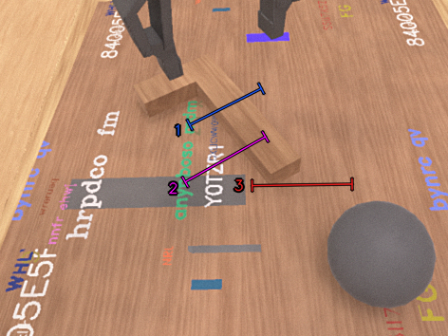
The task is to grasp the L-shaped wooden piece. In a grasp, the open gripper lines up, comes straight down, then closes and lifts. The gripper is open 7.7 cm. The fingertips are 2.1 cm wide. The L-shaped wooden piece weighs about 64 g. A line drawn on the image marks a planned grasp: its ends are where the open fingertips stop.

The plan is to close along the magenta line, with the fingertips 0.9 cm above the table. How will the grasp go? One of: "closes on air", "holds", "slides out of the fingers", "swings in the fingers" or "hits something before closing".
hits something before closing
